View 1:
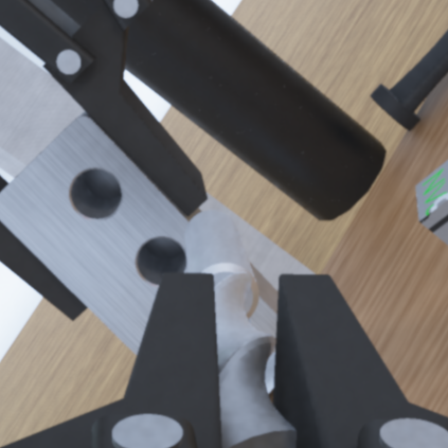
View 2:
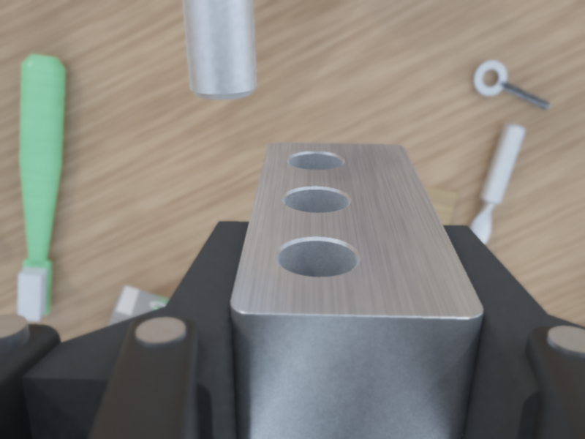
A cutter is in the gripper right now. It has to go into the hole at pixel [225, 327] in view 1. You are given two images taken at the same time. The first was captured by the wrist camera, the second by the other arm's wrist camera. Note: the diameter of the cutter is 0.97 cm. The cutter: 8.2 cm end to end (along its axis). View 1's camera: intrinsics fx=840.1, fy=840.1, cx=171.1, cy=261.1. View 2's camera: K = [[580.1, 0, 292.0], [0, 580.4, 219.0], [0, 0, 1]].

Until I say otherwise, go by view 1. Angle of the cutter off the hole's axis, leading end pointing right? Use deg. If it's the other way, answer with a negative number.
-2

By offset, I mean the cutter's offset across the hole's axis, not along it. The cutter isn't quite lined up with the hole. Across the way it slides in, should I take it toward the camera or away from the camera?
away
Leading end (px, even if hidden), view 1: (211, 234)
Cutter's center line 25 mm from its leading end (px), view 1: (219, 273)
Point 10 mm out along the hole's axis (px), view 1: (226, 344)
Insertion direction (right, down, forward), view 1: [0.03, -0.27, 0.96]
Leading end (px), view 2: (224, 94)
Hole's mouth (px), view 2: (315, 160)
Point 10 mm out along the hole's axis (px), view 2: (316, 107)
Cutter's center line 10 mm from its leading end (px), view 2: (219, 22)
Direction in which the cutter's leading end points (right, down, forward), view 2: [0.02, 0.92, 0.39]
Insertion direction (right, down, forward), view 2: [-0.01, 0.91, 0.41]
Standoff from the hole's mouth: 16.6 mm
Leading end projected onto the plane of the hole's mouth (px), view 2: (228, 198)
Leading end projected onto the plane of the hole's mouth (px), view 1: (210, 214)
